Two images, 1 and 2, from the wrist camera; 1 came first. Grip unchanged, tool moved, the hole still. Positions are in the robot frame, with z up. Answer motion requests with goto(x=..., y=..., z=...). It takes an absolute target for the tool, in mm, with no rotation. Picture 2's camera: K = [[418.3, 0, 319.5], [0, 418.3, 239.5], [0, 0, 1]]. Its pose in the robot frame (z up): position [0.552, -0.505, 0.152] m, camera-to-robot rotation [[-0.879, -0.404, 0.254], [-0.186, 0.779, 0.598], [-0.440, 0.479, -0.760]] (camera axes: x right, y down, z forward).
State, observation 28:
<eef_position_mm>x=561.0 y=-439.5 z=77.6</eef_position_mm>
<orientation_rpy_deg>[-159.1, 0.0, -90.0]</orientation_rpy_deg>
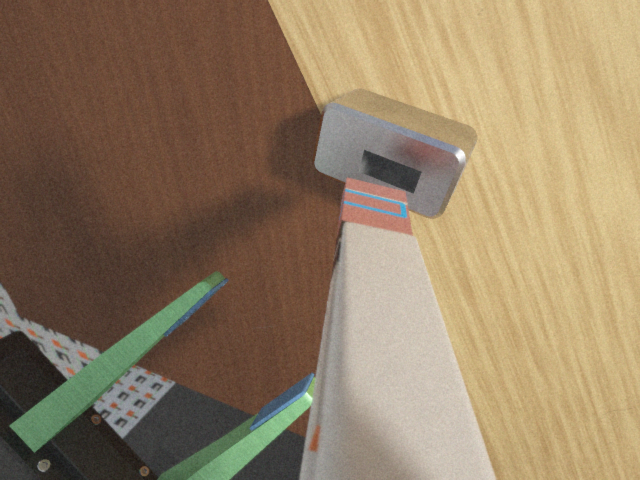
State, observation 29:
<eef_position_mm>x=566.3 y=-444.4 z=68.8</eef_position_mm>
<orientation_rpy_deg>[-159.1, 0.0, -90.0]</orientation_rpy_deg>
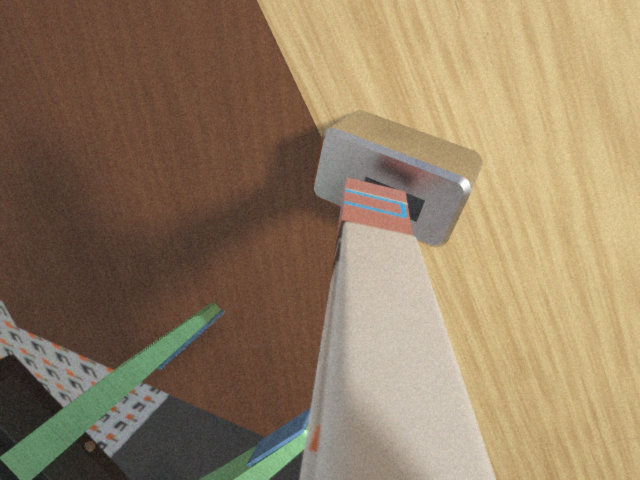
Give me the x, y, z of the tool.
x=566.3 y=-444.4 z=68.8
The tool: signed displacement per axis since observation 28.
x=5.3 y=-4.9 z=-8.8
